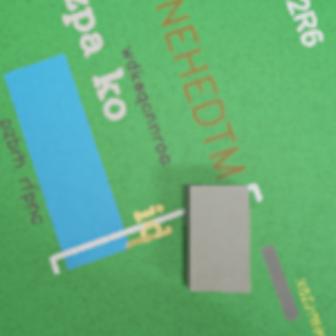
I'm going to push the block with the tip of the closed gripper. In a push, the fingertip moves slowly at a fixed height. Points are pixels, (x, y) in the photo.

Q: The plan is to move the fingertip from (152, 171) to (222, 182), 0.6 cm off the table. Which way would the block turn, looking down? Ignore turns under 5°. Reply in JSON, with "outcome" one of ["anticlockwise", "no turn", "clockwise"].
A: {"outcome": "clockwise"}
